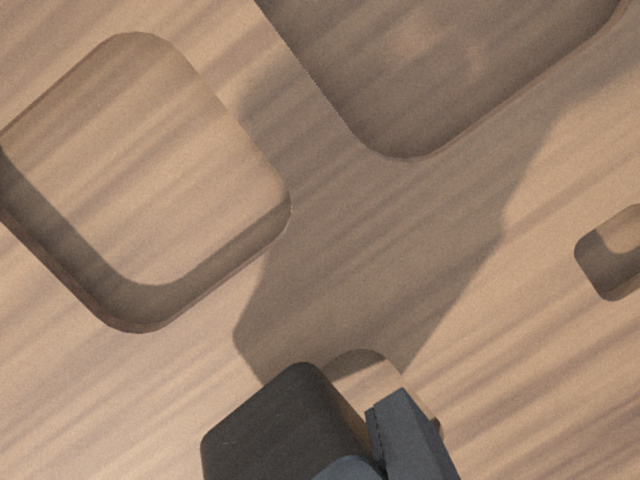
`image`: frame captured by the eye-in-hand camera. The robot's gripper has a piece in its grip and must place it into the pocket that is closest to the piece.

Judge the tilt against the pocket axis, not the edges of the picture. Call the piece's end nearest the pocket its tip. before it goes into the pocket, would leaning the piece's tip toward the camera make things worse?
no

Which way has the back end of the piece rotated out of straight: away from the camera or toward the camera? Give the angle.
Toward the camera, 2°

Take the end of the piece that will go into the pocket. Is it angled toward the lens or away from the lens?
Away from the lens

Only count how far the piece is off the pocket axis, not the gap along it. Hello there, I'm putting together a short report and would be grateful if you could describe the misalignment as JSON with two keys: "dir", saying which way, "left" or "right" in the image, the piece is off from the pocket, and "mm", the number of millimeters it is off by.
{"dir": "left", "mm": 15}

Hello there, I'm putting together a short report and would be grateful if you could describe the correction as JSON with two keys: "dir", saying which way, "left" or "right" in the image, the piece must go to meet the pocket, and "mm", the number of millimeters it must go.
{"dir": "right", "mm": 15}

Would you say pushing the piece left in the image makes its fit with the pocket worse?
Yes

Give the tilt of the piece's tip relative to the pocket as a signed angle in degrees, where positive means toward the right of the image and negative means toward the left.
-14°

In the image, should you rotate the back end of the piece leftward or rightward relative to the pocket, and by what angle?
Leftward, 14°

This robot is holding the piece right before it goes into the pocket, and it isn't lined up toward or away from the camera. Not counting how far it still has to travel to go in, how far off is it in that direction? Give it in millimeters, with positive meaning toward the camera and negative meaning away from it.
+7 mm

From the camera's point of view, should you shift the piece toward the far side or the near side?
The far side

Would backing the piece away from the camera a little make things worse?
No

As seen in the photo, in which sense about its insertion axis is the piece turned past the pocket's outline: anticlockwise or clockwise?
clockwise

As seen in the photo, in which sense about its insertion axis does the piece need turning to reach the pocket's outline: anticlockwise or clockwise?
anticlockwise
